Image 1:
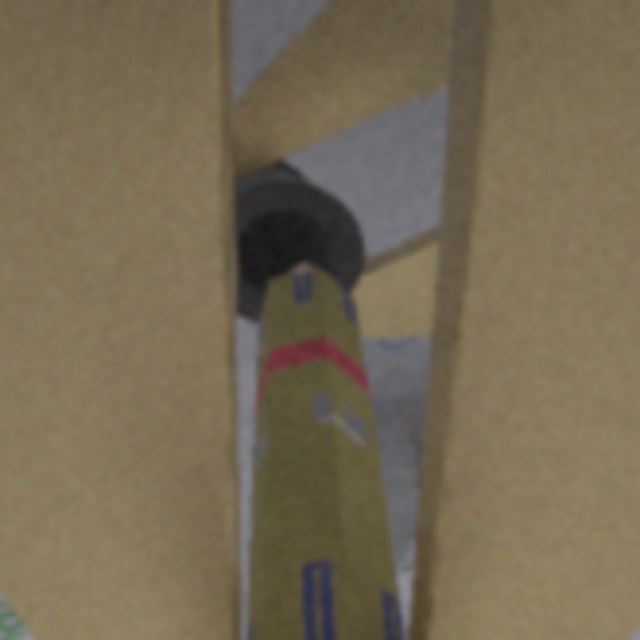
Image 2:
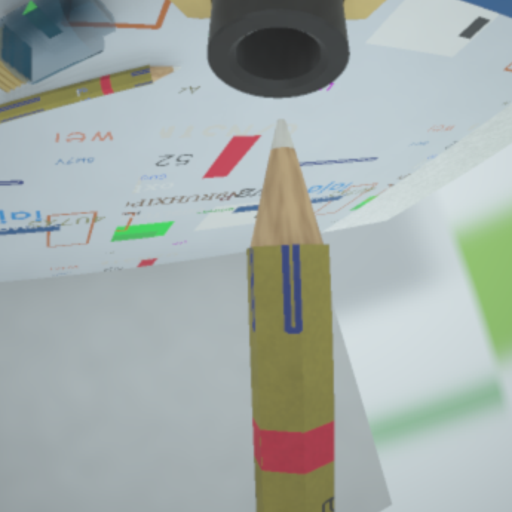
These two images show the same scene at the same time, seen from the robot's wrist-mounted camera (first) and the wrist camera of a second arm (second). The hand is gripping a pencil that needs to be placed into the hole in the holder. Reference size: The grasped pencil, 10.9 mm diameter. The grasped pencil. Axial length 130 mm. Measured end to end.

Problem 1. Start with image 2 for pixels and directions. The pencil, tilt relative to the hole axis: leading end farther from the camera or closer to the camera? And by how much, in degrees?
12 degrees closer
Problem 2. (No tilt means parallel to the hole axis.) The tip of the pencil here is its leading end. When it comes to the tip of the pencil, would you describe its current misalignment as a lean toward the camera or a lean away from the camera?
Toward
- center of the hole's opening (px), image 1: (285, 255)
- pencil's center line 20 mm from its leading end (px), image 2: (287, 271)
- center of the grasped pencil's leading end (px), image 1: (304, 267)
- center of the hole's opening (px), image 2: (278, 61)
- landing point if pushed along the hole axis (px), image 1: (289, 255)
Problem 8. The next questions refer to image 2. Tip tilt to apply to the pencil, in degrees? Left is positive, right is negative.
-2°
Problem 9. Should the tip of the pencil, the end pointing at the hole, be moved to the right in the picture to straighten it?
Yes
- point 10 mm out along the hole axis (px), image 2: (278, 119)
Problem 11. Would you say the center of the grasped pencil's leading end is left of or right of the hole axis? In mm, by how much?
0.3 mm right
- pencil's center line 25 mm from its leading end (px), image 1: (307, 334)
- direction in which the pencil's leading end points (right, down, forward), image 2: [-0.03, -0.97, 0.24]
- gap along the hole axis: 10.3 mm
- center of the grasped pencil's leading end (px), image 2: (281, 120)
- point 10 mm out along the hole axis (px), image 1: (299, 267)
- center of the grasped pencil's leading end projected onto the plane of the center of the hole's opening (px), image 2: (280, 59)
